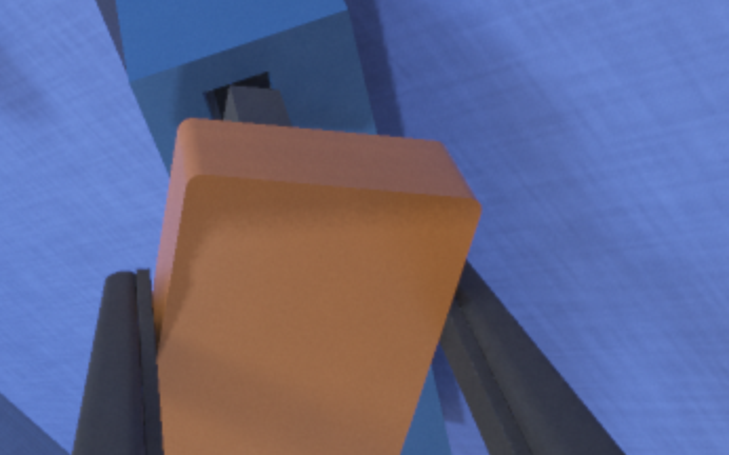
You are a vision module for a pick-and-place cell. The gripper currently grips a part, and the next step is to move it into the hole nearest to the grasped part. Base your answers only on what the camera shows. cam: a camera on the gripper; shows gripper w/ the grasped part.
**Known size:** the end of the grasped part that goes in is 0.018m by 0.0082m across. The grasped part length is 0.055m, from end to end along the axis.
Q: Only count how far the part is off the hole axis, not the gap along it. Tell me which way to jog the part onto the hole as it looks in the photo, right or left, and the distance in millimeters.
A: Right, 1.4 millimeters

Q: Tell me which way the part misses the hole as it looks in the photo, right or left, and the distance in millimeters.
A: Left, 1.4 millimeters

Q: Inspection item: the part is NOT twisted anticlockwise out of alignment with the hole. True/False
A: True

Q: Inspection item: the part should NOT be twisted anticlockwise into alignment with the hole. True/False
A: False

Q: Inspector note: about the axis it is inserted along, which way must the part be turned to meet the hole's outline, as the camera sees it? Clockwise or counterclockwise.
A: counterclockwise

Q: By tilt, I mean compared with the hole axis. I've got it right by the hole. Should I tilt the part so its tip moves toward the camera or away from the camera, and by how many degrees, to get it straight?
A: Tip toward the camera, 12°

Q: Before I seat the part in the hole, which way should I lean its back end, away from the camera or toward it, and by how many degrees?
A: Away from the camera, by 12 degrees.

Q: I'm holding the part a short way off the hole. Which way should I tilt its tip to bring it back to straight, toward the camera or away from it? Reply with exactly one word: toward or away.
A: toward

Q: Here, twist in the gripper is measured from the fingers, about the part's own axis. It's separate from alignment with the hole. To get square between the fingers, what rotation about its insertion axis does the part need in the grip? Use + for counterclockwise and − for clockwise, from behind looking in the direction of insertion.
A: 9°

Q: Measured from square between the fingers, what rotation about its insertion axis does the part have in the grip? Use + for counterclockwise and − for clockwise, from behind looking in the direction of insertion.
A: -9°

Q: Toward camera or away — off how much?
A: 2.3 mm toward the camera.
